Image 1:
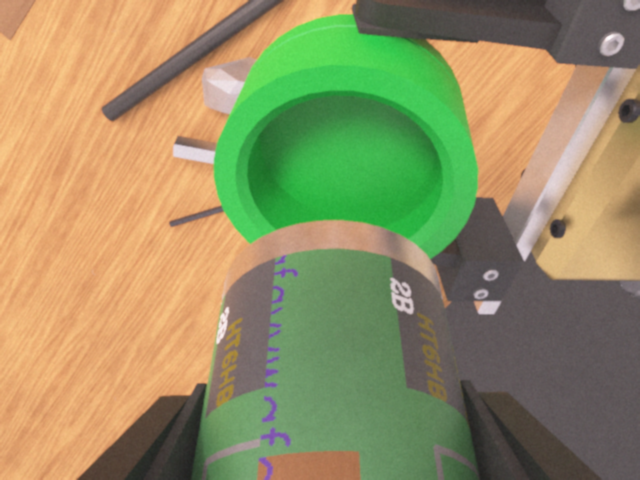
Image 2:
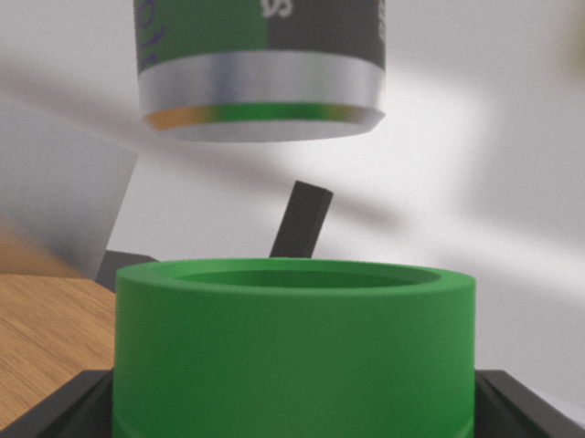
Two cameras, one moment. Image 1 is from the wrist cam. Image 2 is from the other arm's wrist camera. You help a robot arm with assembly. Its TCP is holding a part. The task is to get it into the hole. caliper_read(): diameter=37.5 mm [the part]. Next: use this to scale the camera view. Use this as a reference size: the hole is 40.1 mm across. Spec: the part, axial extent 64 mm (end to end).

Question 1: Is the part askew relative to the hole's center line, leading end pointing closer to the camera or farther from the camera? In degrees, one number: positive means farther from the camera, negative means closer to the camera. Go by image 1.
-3
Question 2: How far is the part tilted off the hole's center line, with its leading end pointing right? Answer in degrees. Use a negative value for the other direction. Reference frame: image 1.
-6
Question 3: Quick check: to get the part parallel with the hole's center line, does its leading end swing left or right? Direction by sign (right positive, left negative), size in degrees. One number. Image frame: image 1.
6
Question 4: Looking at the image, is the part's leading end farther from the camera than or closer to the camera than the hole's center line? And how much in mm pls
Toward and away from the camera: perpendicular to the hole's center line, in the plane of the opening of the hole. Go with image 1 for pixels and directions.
5.3 mm farther
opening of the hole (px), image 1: (342, 191)
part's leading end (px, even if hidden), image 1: (331, 287)
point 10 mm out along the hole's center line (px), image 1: (339, 224)
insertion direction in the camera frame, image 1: [0.10, -0.68, 0.72]
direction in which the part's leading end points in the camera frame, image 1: [0.00, -0.73, 0.68]
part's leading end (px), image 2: (265, 134)
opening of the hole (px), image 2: (296, 269)
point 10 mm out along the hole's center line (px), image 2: (297, 206)
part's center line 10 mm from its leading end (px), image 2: (263, 69)
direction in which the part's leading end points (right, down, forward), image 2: [0.03, 0.99, 0.10]
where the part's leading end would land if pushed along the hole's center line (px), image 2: (262, 269)
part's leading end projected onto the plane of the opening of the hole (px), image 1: (339, 211)
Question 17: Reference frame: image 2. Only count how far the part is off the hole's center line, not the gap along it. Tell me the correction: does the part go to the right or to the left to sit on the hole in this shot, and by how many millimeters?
To the right, 5.3 millimeters
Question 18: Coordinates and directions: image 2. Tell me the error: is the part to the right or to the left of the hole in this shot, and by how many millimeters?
To the left, 5.3 millimeters
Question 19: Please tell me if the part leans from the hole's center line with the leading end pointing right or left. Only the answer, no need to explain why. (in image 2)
right
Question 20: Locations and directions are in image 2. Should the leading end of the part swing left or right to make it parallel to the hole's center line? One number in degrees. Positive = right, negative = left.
-3
